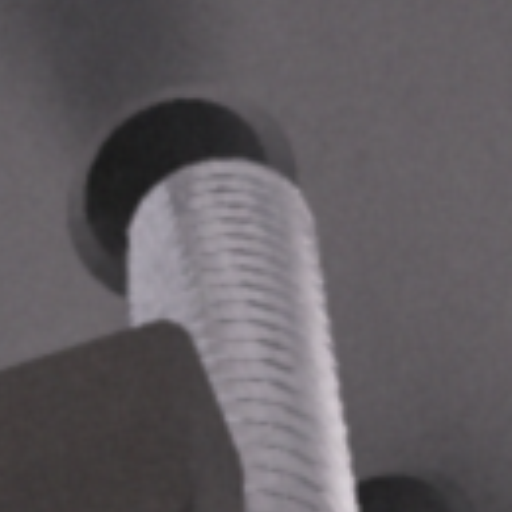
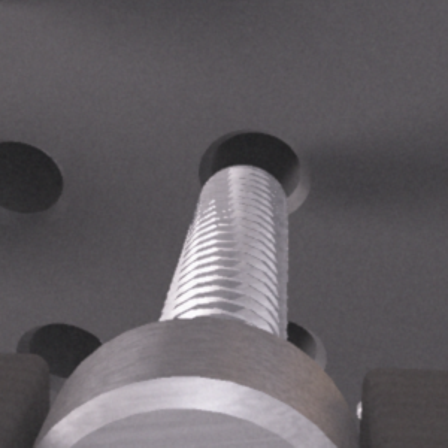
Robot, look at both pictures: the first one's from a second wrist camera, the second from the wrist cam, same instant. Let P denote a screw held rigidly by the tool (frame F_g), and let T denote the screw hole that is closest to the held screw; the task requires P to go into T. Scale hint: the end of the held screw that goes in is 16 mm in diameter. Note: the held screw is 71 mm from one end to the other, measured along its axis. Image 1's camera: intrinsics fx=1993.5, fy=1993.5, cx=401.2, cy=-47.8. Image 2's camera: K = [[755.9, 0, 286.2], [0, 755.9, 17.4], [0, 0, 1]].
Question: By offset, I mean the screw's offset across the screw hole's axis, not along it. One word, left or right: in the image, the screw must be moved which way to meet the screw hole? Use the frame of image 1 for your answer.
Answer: left
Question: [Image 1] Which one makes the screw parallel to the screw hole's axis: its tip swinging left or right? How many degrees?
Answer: Left, 15.5°
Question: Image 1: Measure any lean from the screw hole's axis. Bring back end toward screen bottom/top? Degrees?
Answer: Toward screen top, 2.5°
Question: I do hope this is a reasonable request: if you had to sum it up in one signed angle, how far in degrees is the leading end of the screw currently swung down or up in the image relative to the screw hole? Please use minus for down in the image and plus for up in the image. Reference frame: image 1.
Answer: +2.5°
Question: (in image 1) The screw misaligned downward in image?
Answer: Yes
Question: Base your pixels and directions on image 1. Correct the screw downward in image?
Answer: No
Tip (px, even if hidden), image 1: [222, 239]
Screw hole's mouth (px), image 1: [184, 196]
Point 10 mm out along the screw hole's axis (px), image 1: [217, 243]
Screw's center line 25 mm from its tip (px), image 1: [230, 402]
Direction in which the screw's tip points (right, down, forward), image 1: [-0.11, -0.34, 0.94]
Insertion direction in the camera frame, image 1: [-0.37, -0.28, 0.89]
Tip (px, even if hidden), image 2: [243, 206]
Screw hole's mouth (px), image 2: [255, 176]
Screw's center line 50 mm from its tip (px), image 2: [213, 390]
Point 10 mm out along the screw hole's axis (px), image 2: [249, 212]
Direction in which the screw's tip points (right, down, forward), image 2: [0.01, -0.16, 0.99]
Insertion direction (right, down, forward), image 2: [0.06, -0.41, 0.91]
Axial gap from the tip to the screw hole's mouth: 7.4 mm
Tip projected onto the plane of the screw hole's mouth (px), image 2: [247, 180]
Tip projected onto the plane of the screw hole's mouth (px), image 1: [198, 205]
